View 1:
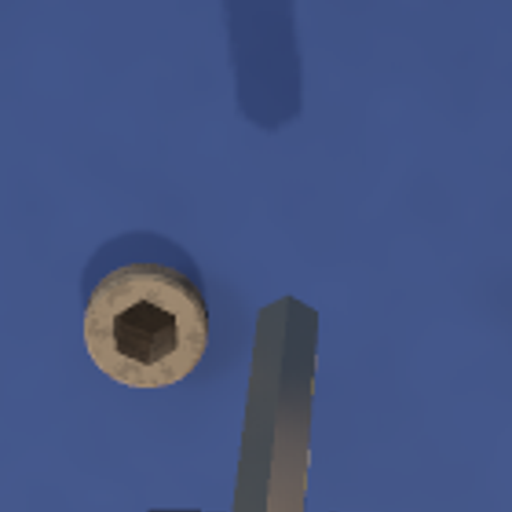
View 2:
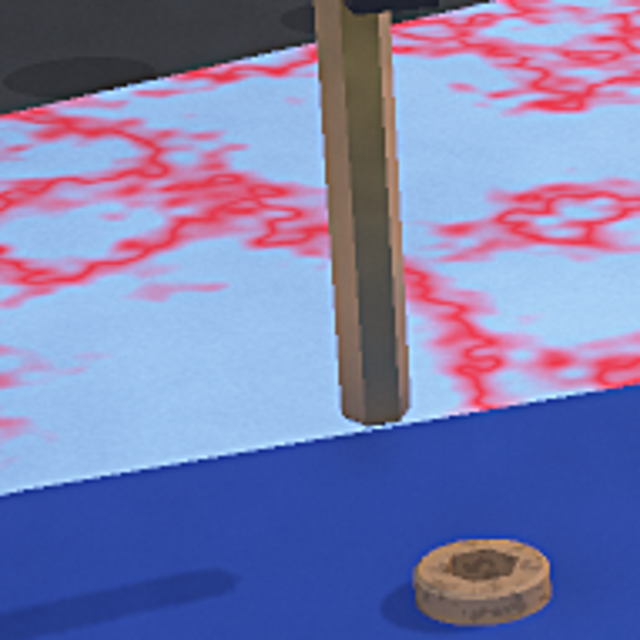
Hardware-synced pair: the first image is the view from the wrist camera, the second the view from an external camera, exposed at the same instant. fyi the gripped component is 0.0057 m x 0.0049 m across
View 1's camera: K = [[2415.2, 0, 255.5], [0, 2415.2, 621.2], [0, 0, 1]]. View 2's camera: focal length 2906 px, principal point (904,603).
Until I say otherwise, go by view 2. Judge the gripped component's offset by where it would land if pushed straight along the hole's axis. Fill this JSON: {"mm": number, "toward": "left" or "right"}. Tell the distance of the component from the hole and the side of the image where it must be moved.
{"mm": 7, "toward": "right"}
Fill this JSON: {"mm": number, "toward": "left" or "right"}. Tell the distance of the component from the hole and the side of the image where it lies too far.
{"mm": 7, "toward": "left"}
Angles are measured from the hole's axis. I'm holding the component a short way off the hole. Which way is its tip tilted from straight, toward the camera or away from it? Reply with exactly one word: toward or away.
away
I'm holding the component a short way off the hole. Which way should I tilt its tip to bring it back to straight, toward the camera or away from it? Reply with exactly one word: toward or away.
toward
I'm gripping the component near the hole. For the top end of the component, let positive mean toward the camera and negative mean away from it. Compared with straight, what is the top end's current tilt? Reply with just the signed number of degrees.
2
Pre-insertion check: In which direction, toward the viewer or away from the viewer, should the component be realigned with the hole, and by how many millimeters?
Toward the viewer, 11 mm
